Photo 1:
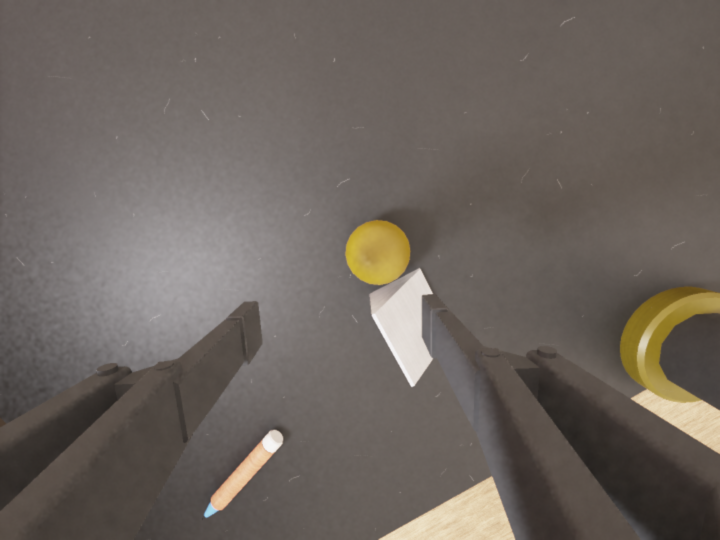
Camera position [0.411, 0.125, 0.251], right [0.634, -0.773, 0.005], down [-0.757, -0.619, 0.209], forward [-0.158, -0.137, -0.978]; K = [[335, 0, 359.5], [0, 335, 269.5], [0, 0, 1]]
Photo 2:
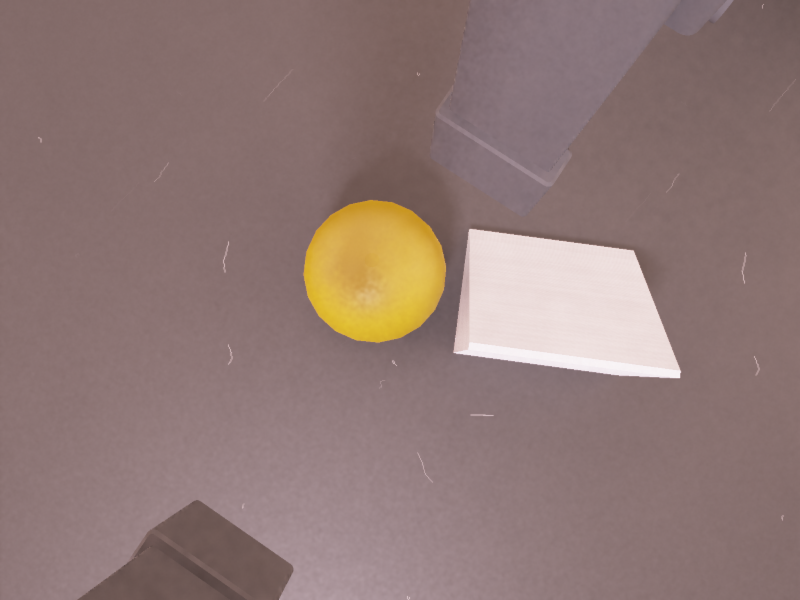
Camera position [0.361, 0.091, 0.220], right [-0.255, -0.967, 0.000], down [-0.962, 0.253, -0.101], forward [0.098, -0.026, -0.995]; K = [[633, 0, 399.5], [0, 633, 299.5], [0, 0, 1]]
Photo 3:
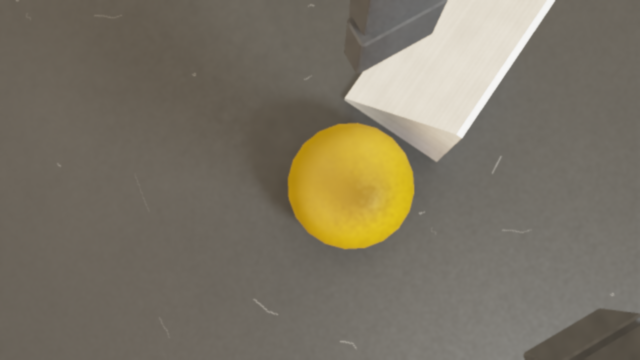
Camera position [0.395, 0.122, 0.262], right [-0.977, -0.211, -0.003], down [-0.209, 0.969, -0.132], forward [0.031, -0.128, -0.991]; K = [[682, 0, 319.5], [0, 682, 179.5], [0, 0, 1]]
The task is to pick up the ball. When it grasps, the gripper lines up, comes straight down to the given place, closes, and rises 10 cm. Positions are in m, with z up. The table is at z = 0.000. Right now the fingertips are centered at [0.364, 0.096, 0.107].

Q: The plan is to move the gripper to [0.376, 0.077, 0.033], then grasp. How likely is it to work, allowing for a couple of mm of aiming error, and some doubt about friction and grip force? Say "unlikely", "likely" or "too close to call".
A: too close to call
